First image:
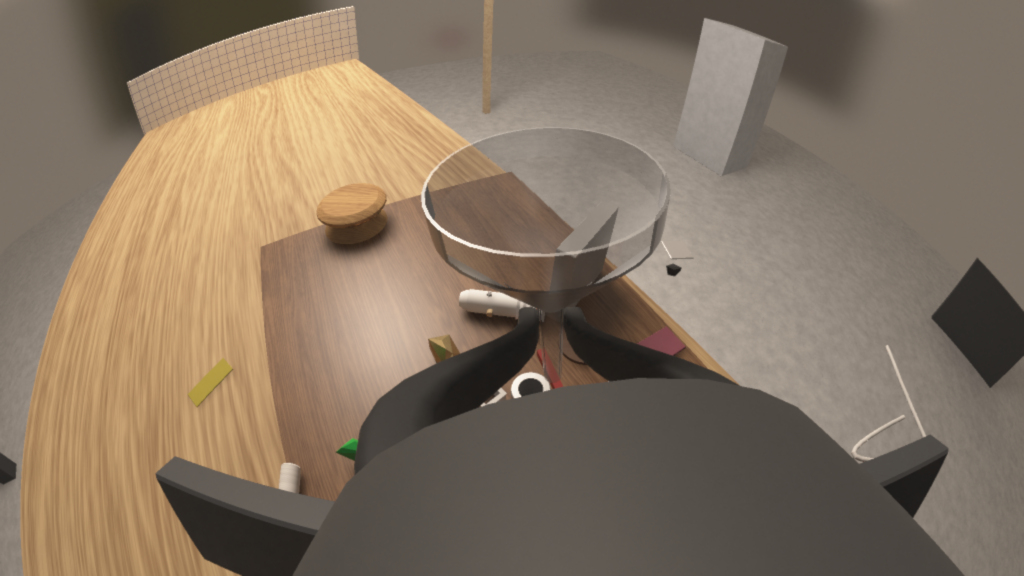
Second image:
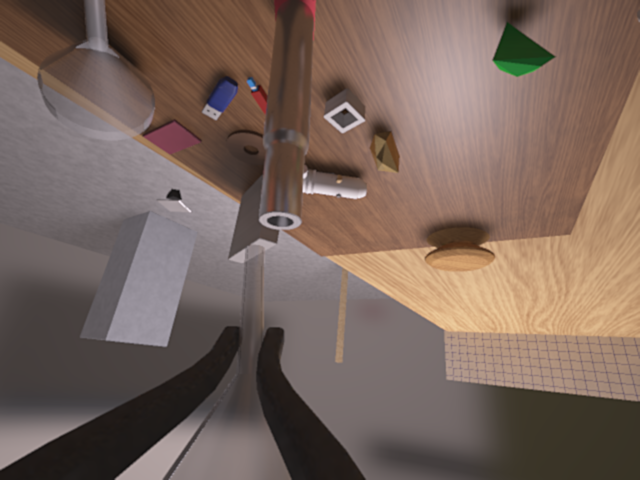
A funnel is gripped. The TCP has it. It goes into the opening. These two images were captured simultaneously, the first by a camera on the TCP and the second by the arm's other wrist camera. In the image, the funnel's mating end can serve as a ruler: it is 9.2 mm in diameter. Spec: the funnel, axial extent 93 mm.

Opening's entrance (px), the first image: (530, 388)
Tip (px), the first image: (552, 375)
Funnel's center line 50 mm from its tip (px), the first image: (550, 294)
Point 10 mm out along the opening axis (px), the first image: (530, 377)
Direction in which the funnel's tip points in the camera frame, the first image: [0.09, 0.70, 0.71]
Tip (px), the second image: (255, 247)
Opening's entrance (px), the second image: (280, 221)
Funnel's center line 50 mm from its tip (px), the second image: (249, 385)
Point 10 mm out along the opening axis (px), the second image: (278, 244)
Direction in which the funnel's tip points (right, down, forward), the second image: [-0.04, -0.93, 0.37]
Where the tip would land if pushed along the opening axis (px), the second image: (257, 220)
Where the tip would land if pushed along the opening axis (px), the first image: (551, 389)
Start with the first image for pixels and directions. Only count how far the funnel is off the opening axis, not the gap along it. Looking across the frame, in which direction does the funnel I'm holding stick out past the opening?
To the right.
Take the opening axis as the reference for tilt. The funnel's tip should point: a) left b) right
a
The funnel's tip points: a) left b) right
b
